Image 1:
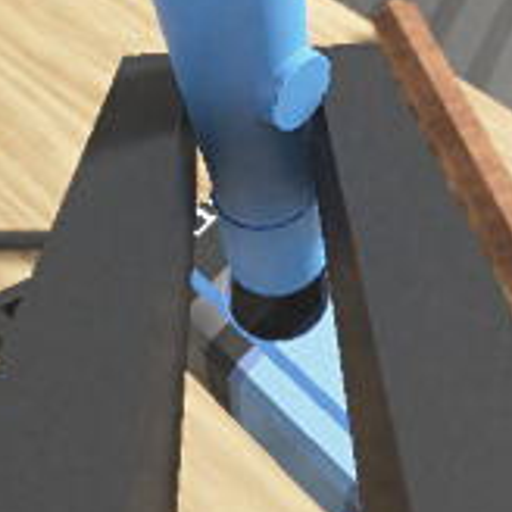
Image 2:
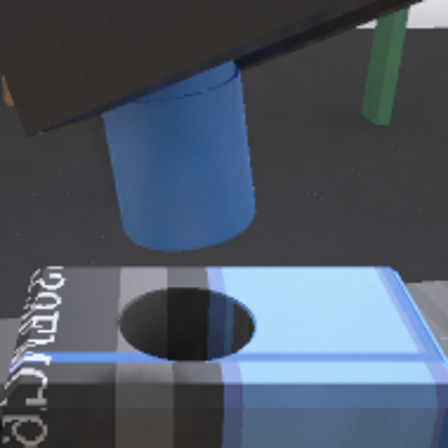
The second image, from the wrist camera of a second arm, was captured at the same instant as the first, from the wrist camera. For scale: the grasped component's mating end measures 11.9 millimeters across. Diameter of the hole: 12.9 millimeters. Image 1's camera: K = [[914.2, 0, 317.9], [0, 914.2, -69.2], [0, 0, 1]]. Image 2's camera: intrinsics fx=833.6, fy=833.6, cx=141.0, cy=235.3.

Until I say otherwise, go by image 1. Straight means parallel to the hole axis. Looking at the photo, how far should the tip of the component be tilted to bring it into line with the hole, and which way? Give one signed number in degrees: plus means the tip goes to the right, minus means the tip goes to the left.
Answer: -6°

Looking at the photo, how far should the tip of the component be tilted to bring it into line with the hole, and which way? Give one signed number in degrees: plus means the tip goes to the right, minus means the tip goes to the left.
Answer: -6°

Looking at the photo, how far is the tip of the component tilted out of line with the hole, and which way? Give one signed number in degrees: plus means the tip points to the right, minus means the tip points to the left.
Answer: 6°

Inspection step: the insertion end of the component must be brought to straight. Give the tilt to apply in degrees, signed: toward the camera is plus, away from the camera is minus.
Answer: -7°
